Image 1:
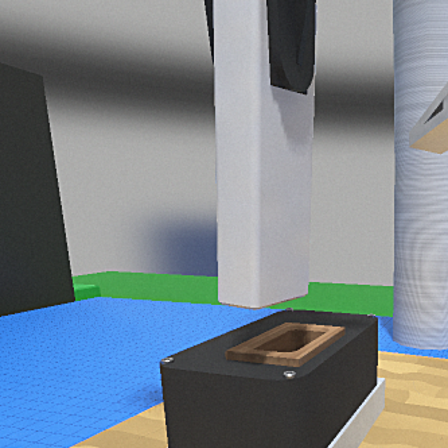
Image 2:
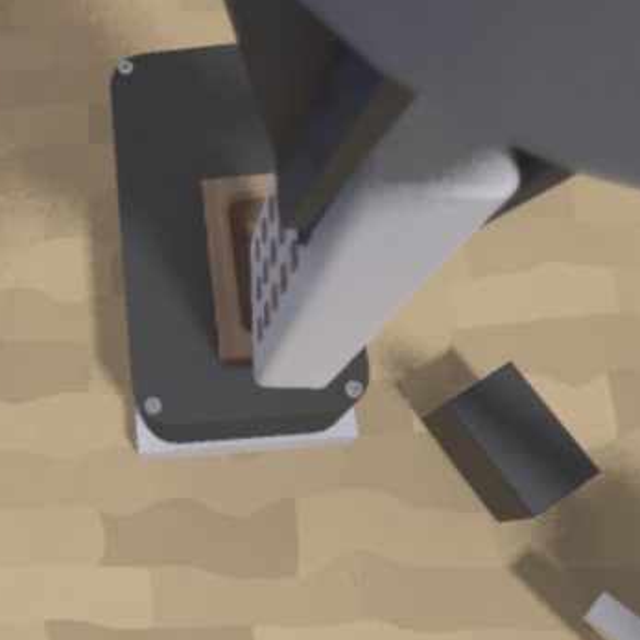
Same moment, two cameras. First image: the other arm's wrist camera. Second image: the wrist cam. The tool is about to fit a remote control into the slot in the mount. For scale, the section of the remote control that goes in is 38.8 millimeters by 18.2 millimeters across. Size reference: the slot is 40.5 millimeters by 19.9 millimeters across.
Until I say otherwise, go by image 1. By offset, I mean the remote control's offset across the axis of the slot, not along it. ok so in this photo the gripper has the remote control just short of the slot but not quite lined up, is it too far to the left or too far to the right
too far to the left
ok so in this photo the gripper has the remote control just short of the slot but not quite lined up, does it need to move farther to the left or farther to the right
farther to the right
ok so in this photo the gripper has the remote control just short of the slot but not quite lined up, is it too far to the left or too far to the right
too far to the left
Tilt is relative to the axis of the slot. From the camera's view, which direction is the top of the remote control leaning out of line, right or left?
Right
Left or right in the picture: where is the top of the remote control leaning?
Right
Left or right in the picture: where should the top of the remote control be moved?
Left
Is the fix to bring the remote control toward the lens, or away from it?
Away from the lens, 18.8 mm.
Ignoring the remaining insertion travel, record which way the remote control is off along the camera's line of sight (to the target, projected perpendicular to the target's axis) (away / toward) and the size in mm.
Toward, 18.8 mm
